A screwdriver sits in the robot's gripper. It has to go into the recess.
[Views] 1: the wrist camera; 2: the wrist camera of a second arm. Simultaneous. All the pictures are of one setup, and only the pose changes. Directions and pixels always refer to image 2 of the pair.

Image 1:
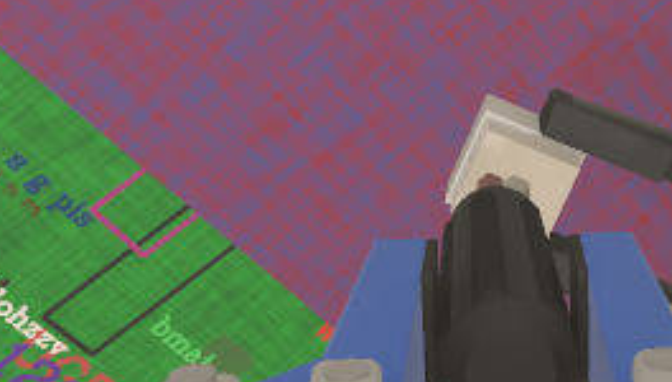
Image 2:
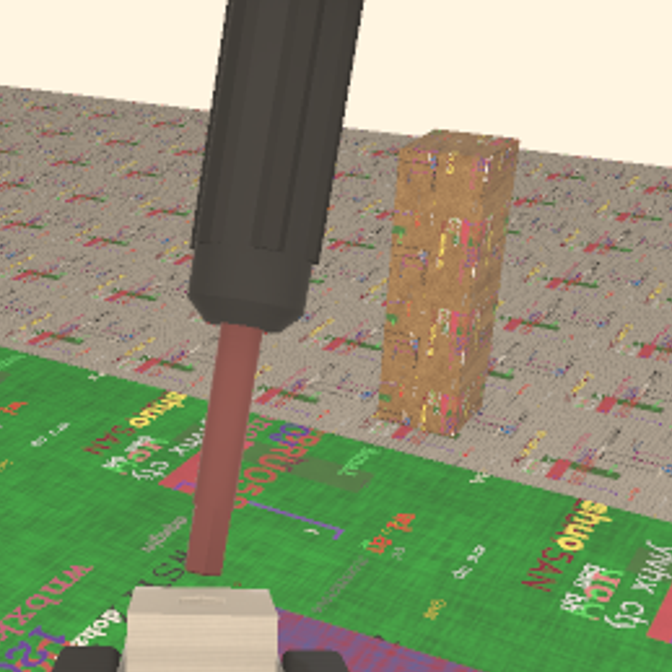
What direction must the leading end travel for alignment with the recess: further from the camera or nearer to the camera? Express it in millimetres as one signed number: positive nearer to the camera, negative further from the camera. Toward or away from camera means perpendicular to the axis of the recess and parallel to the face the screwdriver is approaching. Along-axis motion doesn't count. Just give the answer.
5.8
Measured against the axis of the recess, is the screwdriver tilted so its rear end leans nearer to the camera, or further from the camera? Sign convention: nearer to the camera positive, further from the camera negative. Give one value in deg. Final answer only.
-1
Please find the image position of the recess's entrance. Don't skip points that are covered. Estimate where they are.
(202, 600)
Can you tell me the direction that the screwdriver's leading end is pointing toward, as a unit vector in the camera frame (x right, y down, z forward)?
[-0.16, 0.97, 0.17]
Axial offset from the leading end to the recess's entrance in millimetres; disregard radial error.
3.1 mm

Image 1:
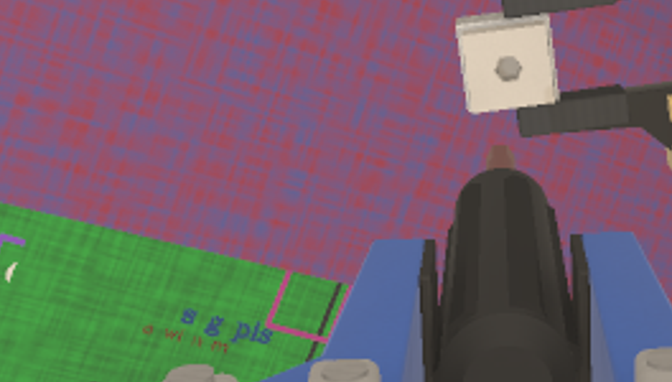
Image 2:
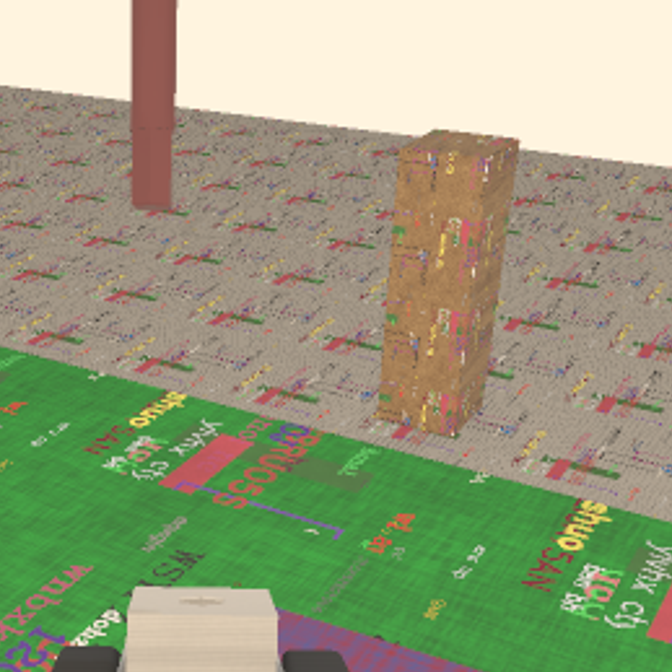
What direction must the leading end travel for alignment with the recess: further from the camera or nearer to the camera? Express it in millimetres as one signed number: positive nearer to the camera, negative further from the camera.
3.8
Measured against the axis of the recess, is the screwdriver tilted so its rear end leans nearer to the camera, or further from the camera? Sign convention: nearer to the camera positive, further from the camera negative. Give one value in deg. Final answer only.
0
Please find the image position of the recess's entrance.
(202, 600)
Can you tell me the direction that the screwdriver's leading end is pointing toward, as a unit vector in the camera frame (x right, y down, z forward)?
[-0.02, 0.98, 0.18]
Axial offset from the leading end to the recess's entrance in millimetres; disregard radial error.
54.8 mm

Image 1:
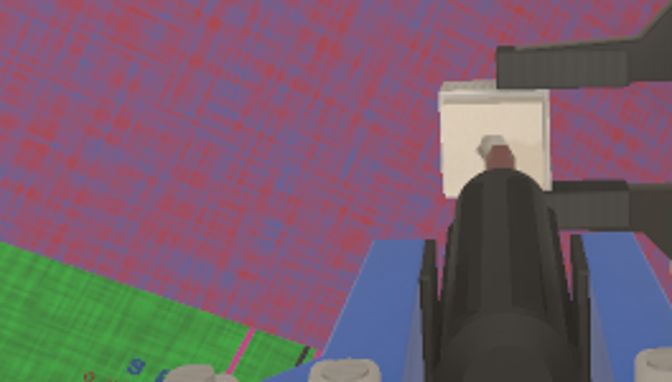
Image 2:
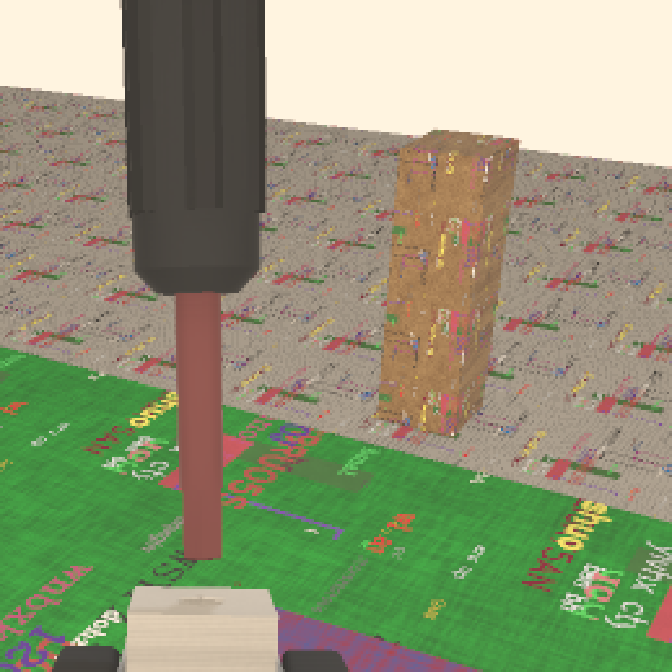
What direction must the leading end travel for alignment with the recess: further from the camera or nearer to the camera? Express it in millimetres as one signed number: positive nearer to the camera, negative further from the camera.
-1.8
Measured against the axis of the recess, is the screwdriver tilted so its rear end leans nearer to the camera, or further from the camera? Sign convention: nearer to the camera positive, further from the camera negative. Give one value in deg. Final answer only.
3
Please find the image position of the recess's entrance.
(202, 600)
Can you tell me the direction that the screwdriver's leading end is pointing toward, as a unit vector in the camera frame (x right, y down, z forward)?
[0.02, 0.97, 0.23]
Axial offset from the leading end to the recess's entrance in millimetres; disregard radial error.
6.6 mm

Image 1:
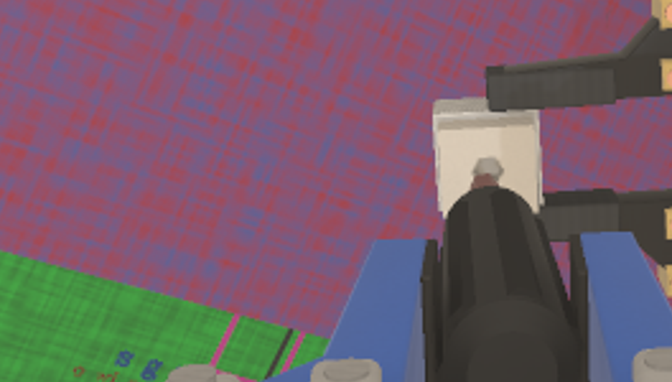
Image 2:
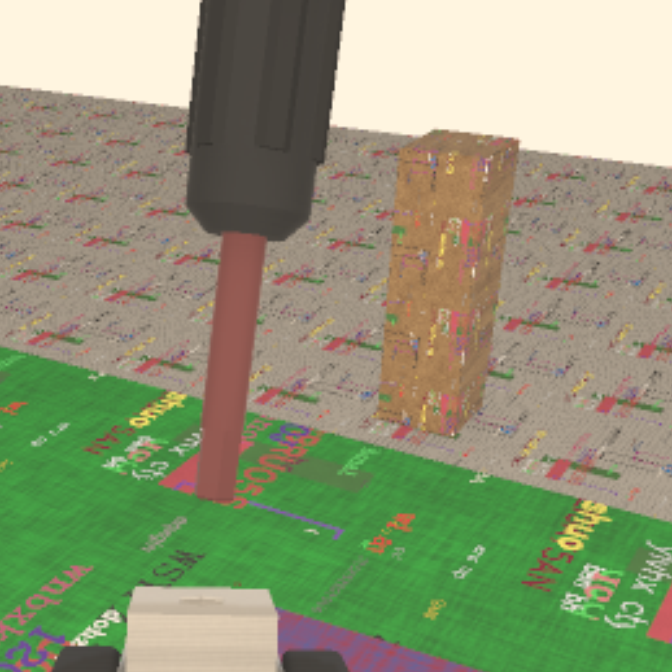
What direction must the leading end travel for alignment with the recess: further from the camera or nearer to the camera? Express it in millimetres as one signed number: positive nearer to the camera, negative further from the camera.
0.8
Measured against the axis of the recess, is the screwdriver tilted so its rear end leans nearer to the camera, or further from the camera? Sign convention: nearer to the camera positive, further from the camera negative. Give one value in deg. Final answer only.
2
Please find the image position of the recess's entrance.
(202, 600)
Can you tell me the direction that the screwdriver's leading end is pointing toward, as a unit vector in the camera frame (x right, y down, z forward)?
[-0.11, 0.97, 0.22]
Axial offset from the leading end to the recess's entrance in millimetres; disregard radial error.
14.7 mm

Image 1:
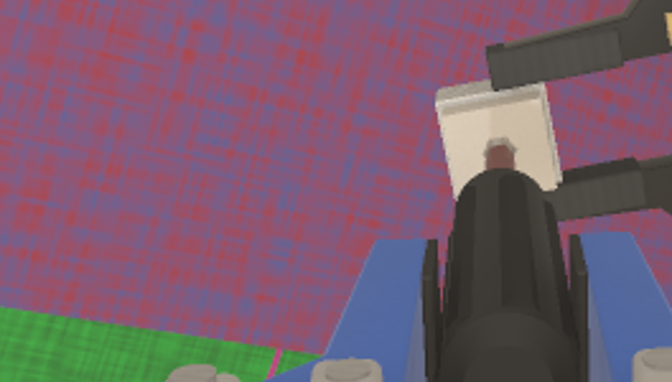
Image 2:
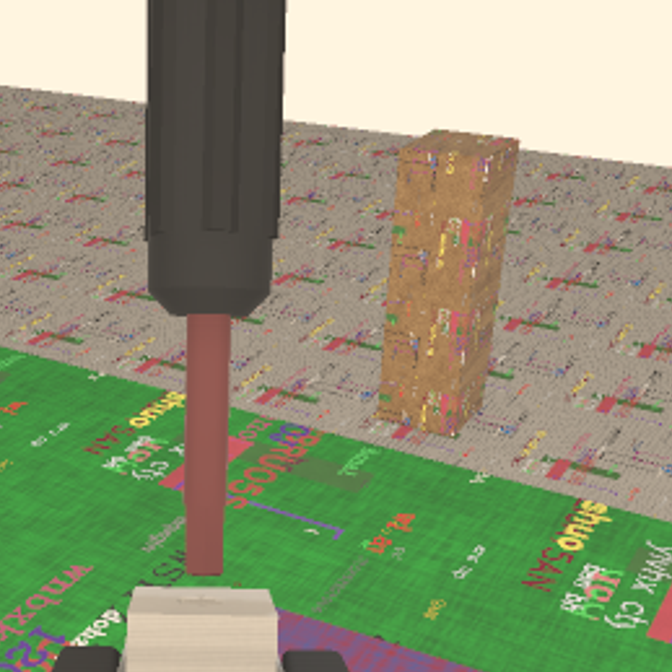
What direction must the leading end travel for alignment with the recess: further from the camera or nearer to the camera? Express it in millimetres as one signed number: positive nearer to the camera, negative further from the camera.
0.0
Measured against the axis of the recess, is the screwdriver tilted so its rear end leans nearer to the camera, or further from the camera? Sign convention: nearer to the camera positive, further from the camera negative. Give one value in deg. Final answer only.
0
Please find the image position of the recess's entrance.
(202, 600)
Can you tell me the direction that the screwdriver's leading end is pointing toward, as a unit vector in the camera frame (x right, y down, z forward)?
[-0.02, 0.98, 0.18]
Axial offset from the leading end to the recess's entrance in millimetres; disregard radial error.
3.9 mm
